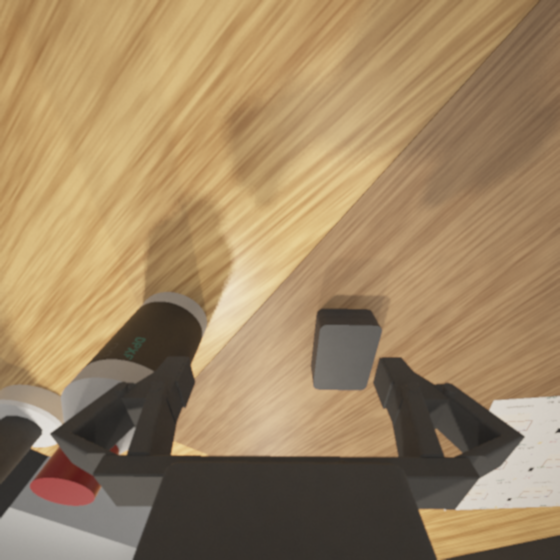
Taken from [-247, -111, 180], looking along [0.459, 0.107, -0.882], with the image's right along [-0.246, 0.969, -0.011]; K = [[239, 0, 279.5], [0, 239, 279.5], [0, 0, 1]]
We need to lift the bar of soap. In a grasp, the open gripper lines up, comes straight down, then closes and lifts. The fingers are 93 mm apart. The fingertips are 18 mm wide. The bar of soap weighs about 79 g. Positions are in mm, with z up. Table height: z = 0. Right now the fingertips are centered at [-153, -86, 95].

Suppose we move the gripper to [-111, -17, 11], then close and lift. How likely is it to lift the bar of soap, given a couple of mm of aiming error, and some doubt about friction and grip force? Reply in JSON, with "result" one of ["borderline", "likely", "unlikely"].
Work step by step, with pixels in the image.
Open fingertips: [293, 341] and [393, 341]
Their height above the table: 11 mm
Way in: clear.
The fingers overlap it by 12 mm from their tips.
Width at the pads: 52 mm
Once gripped, the pads press on it head-on.
Weight: about 79 g
Center of mass: [342, 351], 11 mm horizontally from the middle of where it's gripped
The pads can hold that.
Answer: {"result": "likely"}

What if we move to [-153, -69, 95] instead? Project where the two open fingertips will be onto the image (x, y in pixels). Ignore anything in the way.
[224, 375] and [405, 375]

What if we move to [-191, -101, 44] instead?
[200, 257] and [351, 256]

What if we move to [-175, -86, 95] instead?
[196, 337] and [396, 337]

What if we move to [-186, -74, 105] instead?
[220, 340] and [446, 340]
